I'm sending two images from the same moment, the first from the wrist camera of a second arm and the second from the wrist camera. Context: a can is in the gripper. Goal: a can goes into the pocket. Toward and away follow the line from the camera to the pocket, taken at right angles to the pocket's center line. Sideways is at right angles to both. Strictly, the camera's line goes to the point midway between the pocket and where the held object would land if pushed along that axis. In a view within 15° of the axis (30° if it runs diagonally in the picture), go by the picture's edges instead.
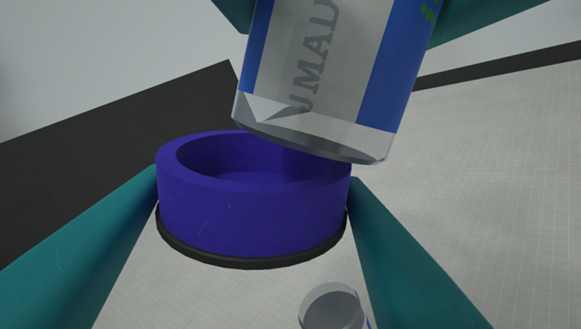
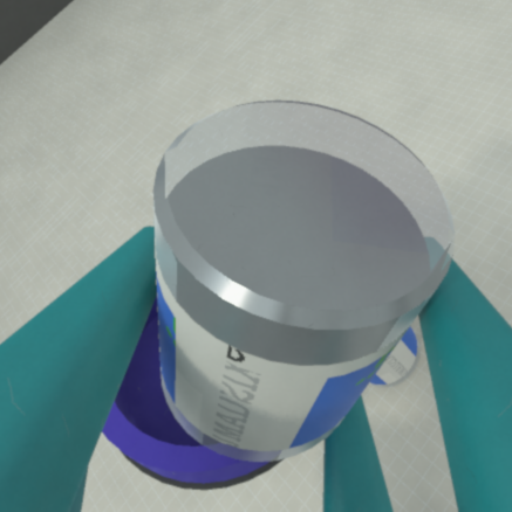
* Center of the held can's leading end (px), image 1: (307, 140)
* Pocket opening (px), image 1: (257, 152)
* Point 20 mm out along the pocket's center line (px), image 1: (260, 98)
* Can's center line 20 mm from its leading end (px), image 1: (324, 82)
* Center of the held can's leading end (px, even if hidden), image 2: (264, 361)
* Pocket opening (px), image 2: (209, 342)
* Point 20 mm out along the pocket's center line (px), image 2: (198, 314)
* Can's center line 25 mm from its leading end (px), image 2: (278, 316)
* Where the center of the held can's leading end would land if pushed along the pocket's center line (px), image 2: (265, 371)
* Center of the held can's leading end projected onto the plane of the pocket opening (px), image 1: (305, 162)
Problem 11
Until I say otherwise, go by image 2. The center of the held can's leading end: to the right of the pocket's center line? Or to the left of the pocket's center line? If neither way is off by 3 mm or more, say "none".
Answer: Right
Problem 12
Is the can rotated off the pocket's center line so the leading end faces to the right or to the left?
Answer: Left
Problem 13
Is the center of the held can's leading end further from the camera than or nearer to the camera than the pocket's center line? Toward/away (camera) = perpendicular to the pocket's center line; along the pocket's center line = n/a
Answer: Nearer
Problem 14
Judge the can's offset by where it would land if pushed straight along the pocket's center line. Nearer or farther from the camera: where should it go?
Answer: farther
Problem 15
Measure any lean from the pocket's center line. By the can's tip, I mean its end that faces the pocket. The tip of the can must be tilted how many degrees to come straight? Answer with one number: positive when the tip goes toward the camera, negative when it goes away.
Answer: -2°
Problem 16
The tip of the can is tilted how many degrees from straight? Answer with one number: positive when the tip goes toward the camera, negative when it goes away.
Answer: +2°
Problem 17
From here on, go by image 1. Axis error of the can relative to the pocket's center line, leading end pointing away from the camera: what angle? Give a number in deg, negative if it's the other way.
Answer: -7
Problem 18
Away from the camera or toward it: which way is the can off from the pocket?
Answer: toward
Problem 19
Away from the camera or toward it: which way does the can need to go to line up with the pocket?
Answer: away
